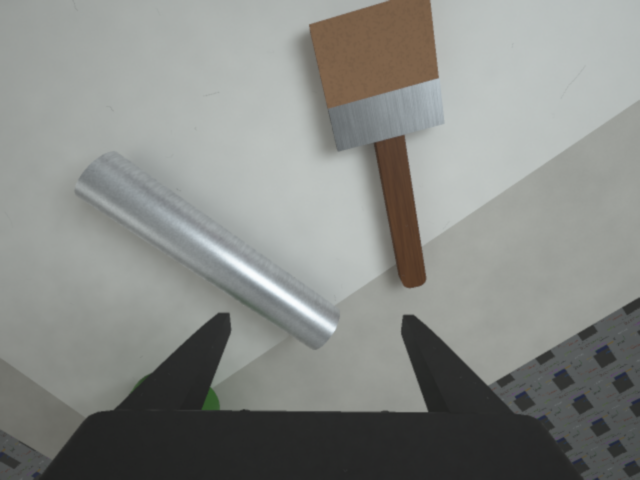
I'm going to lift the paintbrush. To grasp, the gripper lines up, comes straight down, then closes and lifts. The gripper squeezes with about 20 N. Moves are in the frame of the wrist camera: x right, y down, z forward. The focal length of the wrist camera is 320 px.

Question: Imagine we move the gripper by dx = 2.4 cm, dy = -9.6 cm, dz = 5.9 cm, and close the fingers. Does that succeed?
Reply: Yes.
